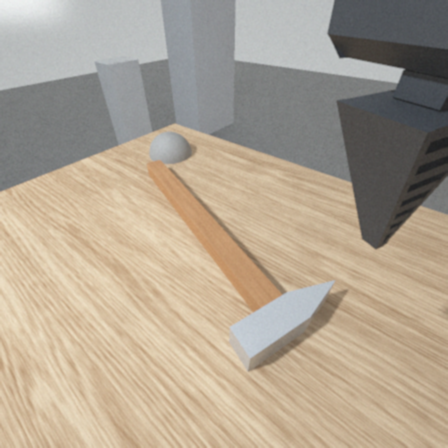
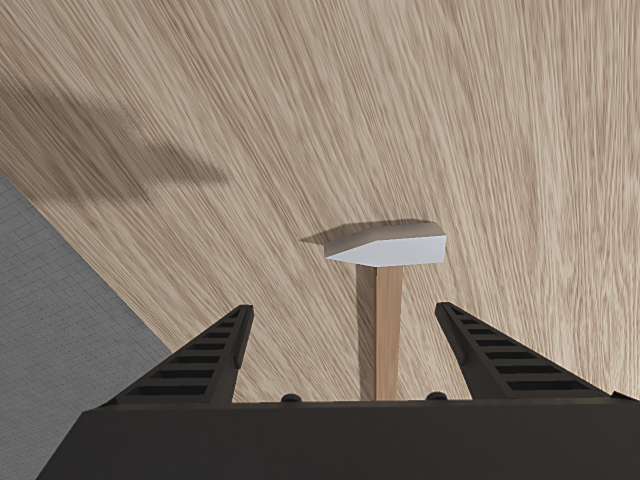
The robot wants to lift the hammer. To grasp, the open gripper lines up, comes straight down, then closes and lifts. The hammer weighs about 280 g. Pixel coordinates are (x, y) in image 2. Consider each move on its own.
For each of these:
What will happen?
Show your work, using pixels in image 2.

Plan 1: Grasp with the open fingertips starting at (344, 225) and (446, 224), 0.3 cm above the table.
Way in: clear.
The fingers overlap it by 1.8 cm from their tips.
They only catch its edge, so the first finger pushes it aside.
Answer: A finger catches its edge, and pushes it aside.

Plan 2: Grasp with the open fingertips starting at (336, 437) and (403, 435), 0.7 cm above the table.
Way in: clear.
The fingers overlap it by 0.9 cm from their tips.
Width at the pads: 1.8 cm
Once gripped, the pads press on it head-on.
Weight: about 280 g
Center of mass: (391, 268), 22.2 cm horizontally from the middle of where it's gripped
That's more twist than the pads can resist.
Answer: It swings in the fingers, since they grip too far from its center of mass.

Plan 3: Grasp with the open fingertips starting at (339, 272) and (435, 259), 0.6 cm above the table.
Way in: clear.
The fingers overlap it by 1.0 cm from their tips.
Width at the pads: 1.9 cm
Once gripped, the pads press on it head-on.
Weight: about 280 g
Center of mass: (391, 268), 0.2 cm horizontally from the middle of where it's gripped
The pads can hold that.
Answer: It's held firmly, and lifts cleanly.
